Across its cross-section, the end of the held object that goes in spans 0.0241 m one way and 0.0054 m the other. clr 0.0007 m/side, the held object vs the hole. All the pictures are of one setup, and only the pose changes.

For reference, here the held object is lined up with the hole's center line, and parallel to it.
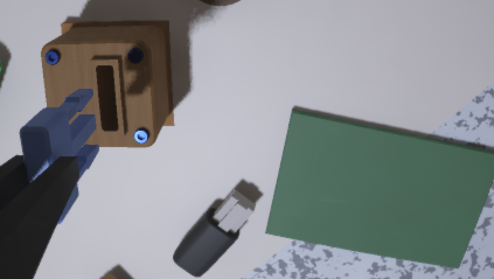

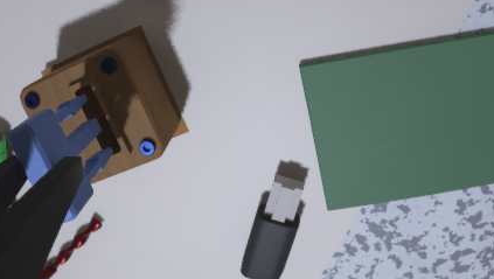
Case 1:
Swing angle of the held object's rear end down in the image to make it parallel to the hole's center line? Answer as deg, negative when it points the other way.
0

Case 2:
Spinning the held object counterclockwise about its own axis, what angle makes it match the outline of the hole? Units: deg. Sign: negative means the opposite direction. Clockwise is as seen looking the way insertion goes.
0

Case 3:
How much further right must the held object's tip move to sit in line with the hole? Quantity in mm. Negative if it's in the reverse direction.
0

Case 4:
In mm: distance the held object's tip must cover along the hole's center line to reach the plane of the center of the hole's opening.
6 mm
